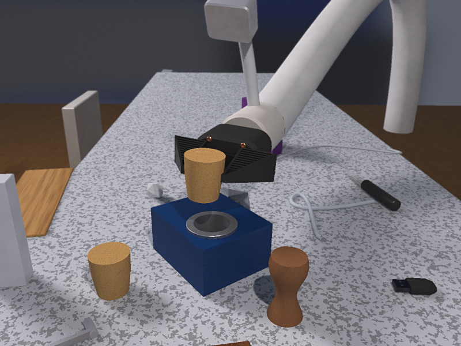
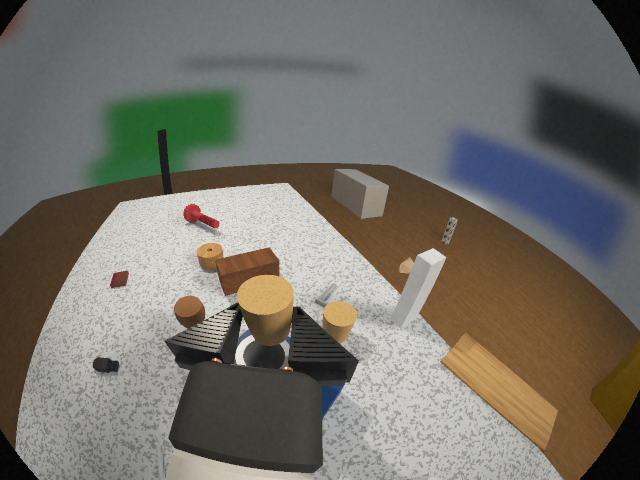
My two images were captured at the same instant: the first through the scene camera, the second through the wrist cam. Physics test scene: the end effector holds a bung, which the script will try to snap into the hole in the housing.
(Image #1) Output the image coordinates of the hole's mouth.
(211, 222)
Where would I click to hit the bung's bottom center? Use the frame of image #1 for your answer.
(203, 195)
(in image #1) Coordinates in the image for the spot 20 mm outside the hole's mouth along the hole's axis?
(211, 202)
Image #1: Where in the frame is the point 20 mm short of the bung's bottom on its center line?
(204, 174)
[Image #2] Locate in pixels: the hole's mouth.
(264, 355)
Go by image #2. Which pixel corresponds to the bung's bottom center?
(270, 330)
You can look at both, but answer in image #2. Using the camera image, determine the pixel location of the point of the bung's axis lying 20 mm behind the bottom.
(267, 312)
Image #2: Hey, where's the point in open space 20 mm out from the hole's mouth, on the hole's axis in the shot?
(262, 341)
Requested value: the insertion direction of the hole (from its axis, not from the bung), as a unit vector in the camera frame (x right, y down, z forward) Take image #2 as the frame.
[-0.08, 0.87, 0.49]
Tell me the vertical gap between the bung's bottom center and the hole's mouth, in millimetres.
28.0
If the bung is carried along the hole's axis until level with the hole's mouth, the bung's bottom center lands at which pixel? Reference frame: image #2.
(272, 350)
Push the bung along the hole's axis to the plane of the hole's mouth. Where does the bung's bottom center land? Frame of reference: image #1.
(203, 224)
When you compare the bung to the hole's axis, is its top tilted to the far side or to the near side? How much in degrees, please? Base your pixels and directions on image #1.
1° to the near side
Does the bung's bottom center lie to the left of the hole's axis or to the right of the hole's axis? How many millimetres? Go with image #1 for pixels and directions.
7.5 mm left
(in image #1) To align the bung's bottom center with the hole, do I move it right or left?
Right
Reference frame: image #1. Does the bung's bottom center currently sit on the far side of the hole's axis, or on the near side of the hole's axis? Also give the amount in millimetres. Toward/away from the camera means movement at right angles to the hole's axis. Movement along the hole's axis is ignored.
3.0 mm to the near side
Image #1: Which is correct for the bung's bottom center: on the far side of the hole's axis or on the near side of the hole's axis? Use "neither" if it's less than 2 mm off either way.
Near side
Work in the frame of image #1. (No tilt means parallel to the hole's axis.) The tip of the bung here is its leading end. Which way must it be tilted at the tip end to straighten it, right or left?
right
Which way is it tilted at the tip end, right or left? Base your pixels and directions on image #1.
left
